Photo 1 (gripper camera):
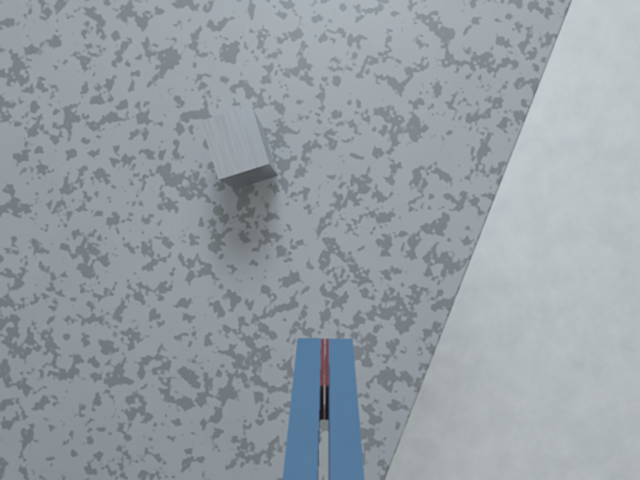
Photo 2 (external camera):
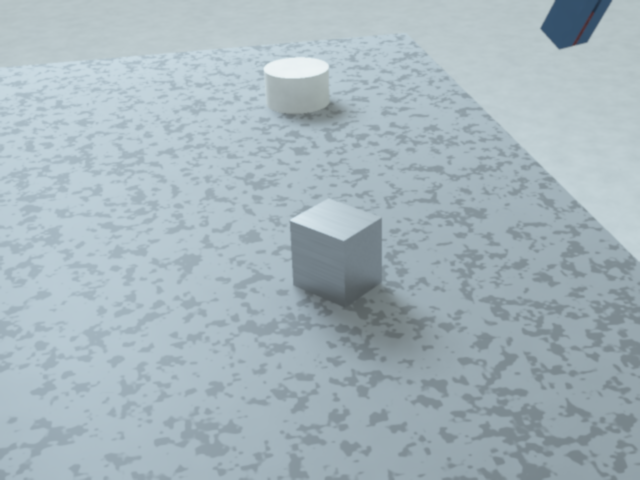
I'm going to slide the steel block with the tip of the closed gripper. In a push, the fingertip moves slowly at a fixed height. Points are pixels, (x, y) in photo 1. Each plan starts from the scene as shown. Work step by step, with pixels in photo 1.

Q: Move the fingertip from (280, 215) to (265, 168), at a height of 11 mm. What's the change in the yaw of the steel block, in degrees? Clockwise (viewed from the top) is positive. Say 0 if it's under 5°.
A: Center of mass: (242, 150)
Looking along the push, its line passes 10 mm right of the center of mass.
Pushing on the right turns it counterclockwise.
Answer: -9

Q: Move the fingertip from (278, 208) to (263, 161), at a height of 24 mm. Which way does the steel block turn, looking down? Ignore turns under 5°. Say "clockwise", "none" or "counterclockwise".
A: Center of mass: (242, 150)
Looking along the push, its line passes 12 mm right of the center of mass.
Pushing on the right turns it counterclockwise.
Answer: counterclockwise

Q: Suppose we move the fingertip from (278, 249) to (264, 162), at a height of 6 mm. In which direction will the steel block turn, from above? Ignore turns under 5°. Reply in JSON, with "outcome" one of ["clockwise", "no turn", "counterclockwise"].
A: Center of mass: (242, 150)
Looking along the push, its line passes 11 mm right of the center of mass.
Pushing on the right turns it counterclockwise.
Answer: {"outcome": "counterclockwise"}
